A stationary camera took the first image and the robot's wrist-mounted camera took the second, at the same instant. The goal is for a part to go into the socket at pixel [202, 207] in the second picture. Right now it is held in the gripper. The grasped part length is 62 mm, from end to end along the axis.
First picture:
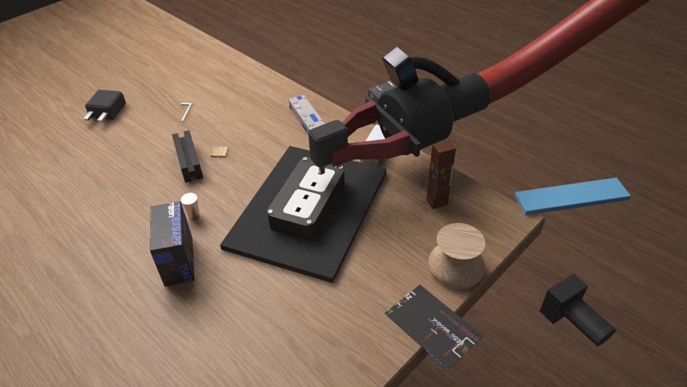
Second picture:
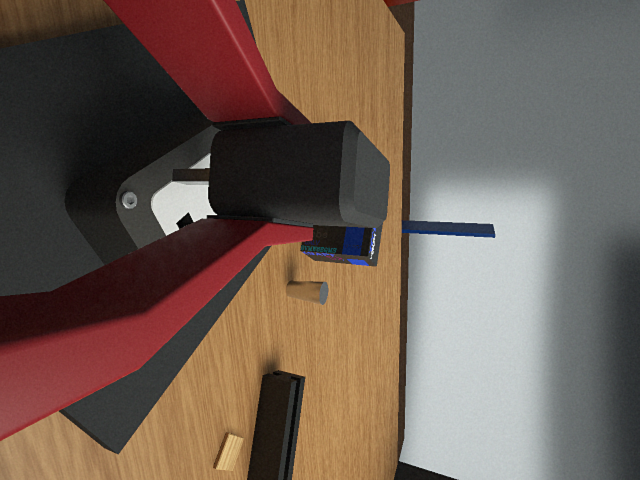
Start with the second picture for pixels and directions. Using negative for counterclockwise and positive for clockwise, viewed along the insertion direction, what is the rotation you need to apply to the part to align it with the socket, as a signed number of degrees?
-38.3°
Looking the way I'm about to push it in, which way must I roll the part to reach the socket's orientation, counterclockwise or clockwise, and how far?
Counterclockwise, 38.3°.
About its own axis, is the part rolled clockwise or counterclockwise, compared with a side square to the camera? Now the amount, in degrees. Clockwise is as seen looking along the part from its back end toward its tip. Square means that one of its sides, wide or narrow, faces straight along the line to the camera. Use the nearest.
clockwise, 9.8 deg
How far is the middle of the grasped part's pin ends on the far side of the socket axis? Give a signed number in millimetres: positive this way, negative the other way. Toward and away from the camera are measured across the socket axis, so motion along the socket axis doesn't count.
-13.0
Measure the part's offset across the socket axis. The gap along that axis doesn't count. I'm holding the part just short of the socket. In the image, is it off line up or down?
up
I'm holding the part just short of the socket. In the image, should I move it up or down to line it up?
down
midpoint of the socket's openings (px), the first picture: (317, 178)
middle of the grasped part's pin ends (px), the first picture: (330, 170)
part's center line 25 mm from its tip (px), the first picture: (329, 154)
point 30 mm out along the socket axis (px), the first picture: (315, 159)
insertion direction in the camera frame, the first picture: [0.02, 0.72, 0.70]
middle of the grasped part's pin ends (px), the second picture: (202, 182)
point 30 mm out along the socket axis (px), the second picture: (265, 209)
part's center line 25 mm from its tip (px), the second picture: (262, 182)
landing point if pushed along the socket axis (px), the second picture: (176, 183)
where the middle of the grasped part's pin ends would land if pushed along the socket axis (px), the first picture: (330, 177)
